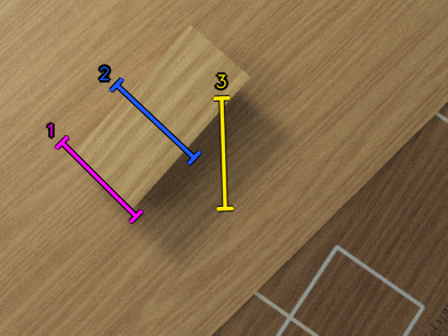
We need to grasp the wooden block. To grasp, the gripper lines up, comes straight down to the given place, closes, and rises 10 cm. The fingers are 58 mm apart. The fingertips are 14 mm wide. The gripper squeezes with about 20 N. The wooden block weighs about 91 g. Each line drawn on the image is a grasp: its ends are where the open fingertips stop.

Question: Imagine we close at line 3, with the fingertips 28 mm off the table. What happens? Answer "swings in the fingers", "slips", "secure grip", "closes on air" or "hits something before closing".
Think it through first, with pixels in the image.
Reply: Open fingertips: (221, 98) and (225, 208)
Way in: a finger hits the wooden block at (211, 93).
Answer: hits something before closing
